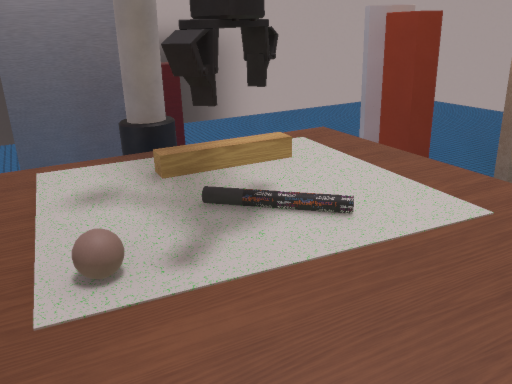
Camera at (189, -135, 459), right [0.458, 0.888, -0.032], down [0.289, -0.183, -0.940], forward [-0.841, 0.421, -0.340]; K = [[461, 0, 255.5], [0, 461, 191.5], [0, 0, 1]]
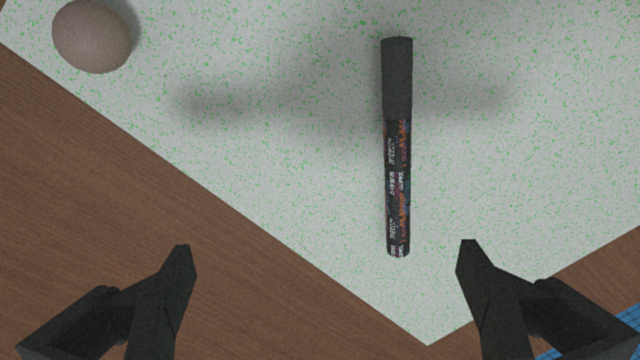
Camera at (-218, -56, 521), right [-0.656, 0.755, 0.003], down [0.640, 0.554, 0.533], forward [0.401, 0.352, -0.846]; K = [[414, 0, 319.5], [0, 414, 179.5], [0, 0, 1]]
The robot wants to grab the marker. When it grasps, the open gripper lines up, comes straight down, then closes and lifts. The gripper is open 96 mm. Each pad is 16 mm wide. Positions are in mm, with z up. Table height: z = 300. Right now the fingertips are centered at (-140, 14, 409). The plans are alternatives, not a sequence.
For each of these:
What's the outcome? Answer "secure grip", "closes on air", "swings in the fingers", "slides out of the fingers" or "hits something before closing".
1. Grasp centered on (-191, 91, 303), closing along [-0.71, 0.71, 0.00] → hits something before closing
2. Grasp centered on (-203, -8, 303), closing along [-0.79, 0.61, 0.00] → closes on air
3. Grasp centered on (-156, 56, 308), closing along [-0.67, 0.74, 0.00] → secure grip
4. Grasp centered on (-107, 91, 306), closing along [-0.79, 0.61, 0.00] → secure grip
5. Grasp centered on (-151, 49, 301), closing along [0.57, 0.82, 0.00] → hits something before closing
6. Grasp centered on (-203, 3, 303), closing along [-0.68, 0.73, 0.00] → secure grip
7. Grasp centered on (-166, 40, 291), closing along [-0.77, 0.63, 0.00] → hits something before closing
